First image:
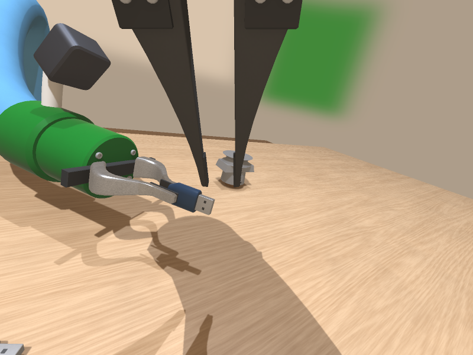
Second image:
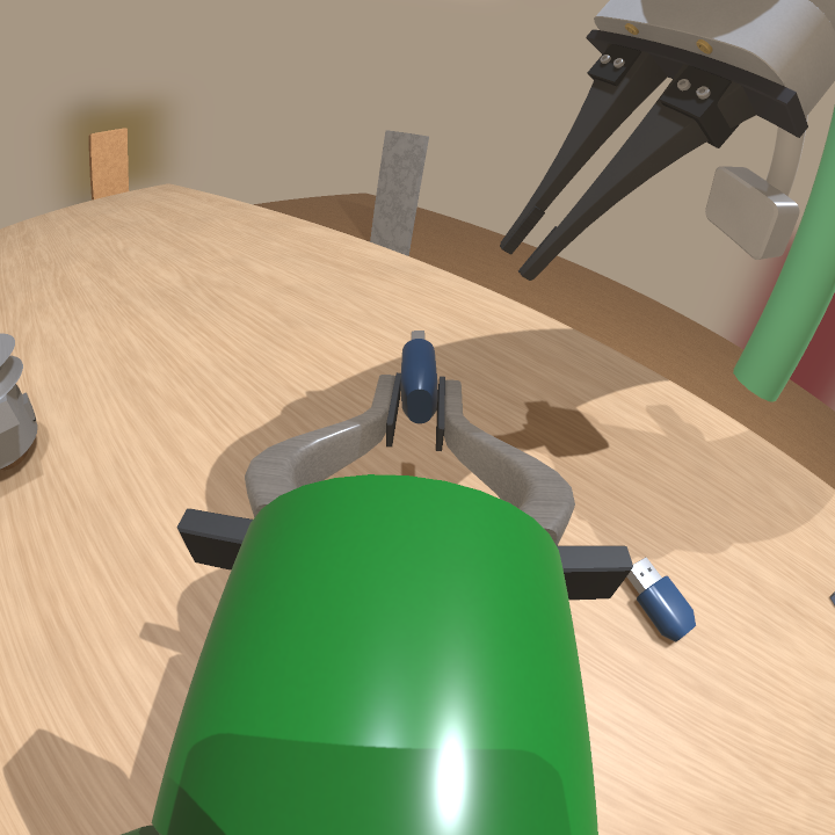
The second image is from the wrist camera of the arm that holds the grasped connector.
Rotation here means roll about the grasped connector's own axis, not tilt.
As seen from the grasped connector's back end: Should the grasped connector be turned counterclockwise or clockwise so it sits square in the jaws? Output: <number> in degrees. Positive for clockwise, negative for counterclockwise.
5
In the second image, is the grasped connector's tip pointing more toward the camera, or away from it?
Away
